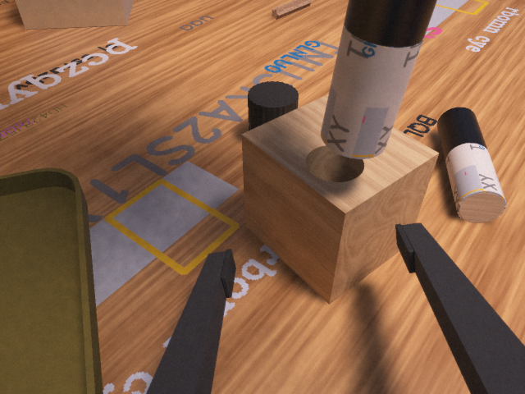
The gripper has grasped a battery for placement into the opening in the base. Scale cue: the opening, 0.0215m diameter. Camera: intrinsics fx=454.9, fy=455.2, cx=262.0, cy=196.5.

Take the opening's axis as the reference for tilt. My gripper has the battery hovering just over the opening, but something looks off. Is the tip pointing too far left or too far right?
Too far left.
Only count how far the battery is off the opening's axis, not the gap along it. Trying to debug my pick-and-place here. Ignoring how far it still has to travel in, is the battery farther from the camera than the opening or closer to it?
Closer
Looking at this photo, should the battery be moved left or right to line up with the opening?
It should be moved left.
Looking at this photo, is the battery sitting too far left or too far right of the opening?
It's sitting too far right.
